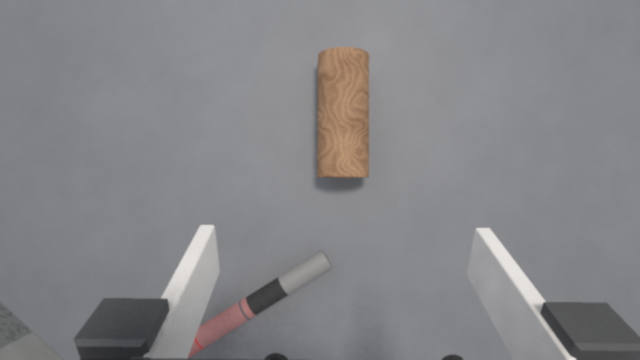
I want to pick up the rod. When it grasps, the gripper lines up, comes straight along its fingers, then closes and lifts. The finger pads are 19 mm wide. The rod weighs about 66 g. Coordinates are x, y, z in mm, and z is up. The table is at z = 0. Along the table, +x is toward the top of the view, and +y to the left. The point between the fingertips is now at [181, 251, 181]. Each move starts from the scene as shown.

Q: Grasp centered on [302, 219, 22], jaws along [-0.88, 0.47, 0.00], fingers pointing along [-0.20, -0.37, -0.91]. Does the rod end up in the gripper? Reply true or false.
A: false

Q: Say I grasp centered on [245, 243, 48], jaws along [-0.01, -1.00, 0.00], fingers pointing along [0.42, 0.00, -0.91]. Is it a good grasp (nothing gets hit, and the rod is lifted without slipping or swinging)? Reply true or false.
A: false

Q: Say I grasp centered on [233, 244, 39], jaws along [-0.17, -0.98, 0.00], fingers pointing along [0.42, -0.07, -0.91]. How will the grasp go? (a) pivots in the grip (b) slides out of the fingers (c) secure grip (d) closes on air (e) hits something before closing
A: b

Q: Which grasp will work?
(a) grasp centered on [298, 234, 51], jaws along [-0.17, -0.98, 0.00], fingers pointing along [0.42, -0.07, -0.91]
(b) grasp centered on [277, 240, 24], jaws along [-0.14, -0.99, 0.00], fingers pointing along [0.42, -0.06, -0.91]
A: (b)

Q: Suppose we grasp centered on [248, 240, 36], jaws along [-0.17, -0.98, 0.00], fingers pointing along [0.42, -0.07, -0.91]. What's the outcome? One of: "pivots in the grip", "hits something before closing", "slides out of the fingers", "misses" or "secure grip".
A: slides out of the fingers

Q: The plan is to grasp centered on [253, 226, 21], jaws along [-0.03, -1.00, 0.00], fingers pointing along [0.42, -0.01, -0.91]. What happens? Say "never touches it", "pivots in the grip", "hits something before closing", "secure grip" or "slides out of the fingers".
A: secure grip

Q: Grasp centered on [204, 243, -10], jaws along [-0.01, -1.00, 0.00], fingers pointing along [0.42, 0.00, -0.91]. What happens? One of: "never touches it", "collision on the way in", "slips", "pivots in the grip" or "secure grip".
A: collision on the way in

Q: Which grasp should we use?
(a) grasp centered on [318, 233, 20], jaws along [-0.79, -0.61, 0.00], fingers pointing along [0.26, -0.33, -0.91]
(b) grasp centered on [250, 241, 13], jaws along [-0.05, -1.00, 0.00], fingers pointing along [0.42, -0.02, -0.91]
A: (b)

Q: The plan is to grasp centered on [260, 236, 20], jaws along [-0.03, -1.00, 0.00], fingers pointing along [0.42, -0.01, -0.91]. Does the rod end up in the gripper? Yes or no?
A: Yes
